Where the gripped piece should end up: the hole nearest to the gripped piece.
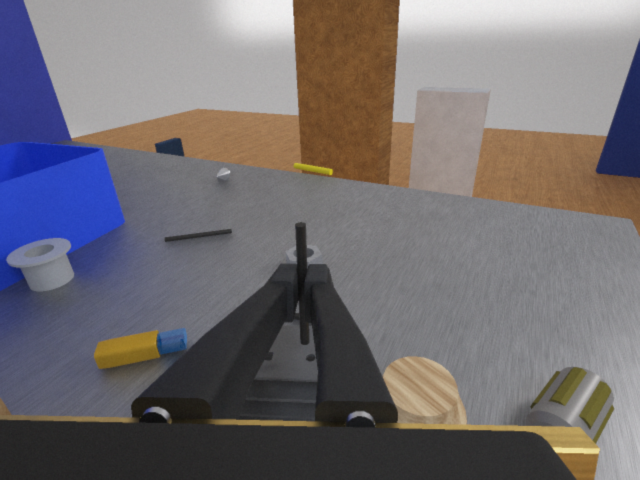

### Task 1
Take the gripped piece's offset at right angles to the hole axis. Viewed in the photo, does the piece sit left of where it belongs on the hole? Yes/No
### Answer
Yes
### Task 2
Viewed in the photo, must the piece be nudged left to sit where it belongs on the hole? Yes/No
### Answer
No
